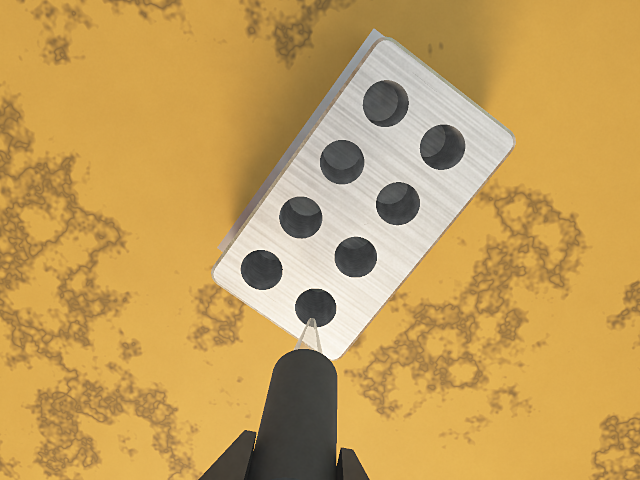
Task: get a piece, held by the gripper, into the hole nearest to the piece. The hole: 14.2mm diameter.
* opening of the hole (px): (315, 308)
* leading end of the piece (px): (311, 321)
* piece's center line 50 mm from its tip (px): (301, 407)
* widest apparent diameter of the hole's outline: 42 px
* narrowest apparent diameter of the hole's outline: 39 px
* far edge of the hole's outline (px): (313, 327)
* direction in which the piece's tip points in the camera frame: [0.04, -0.26, 0.96]
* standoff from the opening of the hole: 13 mm
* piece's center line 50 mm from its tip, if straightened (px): (301, 405)
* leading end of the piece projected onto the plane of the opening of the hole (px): (313, 306)
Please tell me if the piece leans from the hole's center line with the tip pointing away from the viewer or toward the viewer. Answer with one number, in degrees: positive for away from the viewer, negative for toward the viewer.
-0.7
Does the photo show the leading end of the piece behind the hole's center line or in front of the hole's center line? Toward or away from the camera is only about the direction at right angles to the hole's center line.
in front
